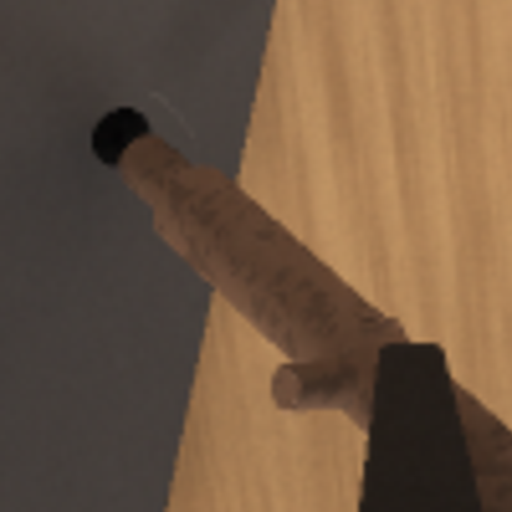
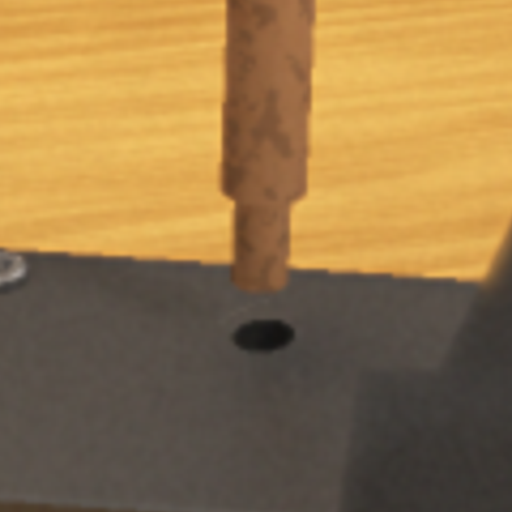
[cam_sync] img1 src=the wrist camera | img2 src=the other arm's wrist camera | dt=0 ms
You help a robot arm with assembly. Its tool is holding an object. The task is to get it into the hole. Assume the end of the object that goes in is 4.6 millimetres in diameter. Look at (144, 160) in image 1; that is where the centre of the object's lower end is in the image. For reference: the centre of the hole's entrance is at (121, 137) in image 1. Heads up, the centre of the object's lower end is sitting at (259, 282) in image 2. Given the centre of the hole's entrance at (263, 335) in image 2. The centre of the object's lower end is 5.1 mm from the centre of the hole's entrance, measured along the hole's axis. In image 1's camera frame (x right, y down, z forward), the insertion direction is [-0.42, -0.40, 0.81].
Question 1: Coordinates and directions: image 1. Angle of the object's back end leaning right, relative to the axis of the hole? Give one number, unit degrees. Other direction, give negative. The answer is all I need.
7
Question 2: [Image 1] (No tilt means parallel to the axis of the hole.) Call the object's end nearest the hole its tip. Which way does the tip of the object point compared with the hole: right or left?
Left
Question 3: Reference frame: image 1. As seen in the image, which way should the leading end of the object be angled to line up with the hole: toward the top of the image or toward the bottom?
bottom
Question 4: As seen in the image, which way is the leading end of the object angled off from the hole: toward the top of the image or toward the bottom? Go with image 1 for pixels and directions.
top
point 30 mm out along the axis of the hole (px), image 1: (267, 285)
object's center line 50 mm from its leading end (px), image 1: (499, 488)
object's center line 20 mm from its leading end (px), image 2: (269, 48)
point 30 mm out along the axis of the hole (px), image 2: (236, 4)
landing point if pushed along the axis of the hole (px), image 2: (263, 335)
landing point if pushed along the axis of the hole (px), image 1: (121, 137)
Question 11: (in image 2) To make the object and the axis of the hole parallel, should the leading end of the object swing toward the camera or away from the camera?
away
